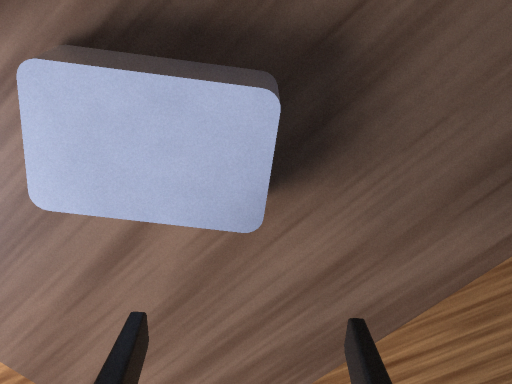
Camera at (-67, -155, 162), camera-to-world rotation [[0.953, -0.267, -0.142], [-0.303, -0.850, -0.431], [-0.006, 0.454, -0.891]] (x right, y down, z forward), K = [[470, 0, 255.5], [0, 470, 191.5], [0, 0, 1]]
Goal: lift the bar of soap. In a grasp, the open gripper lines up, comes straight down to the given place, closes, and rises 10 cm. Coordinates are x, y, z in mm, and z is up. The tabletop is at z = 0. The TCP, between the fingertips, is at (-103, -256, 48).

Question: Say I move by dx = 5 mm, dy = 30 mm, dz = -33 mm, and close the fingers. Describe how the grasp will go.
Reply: A finger hits the bar of soap on the way in.
